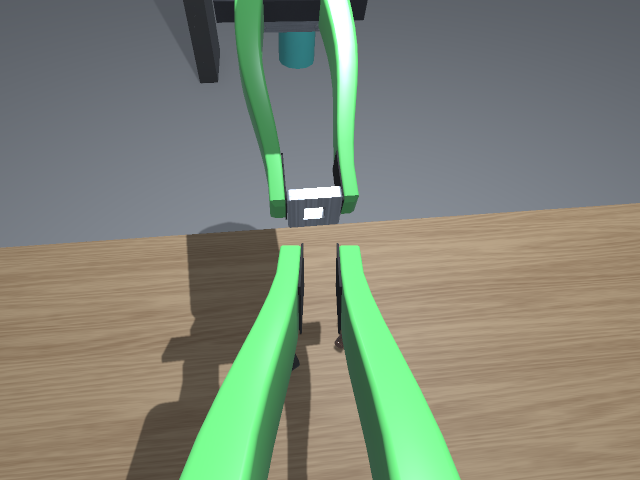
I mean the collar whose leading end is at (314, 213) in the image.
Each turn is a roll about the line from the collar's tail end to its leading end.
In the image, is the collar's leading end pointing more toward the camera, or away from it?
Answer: Toward
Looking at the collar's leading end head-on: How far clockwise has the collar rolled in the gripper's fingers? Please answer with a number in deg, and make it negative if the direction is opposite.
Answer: -1
